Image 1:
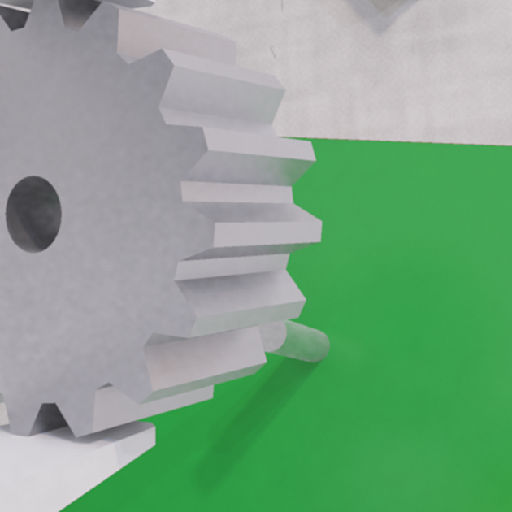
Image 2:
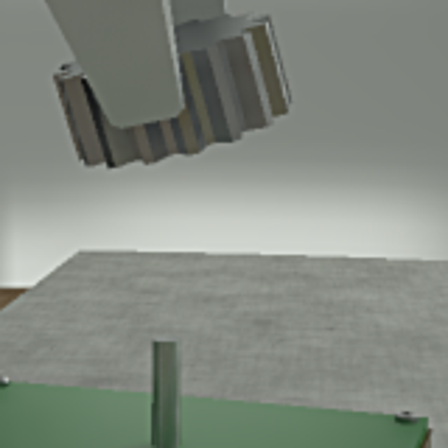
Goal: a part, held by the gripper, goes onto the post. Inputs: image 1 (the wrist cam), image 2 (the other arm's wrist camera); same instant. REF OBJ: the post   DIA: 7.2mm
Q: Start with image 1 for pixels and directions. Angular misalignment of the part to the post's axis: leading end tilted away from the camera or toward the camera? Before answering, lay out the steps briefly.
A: If it were straight, the part would be seen about 32° from end-on
It's seen about 41° from end-on
Its rear end leans 41 - 32 = 9° away from the camera, so its leading end points toward the camera
=> Toward

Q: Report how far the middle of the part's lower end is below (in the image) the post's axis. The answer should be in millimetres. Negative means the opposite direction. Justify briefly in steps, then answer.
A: Leading end at (158, 214), post at (269, 333)
Gap along the axis ≈ 50.8 mm
Pushed straight on, it lands at (284, 273)
Its miss has a component of 61.3 px up in the image
Scale that way ≈ 5.16 px/mm
Offset = 61.3 / 5.16 = 11.9 mm
=> -11.9

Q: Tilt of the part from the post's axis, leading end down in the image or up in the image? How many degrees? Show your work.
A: Leading end at (158, 214)
20 mm back along its center line: (48, 214)
If it were straight, that would be at (79, 177)
The difference has a component of 45.2 px down in the image
At about 8.13 px/mm, that's 45.2 / 8.13 = 5.6 mm
Its rear end leans asin(5.6 / 20) = 16° that way, so its leading end points up in the image
=> Up, 16 deg
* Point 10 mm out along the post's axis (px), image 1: (249, 327)
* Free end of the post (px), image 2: (166, 338)
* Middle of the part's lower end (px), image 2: (185, 129)
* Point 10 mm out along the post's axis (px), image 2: (166, 298)
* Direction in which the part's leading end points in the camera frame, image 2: [0.30, 0.86, 0.41]
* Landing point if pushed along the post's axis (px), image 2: (185, 330)
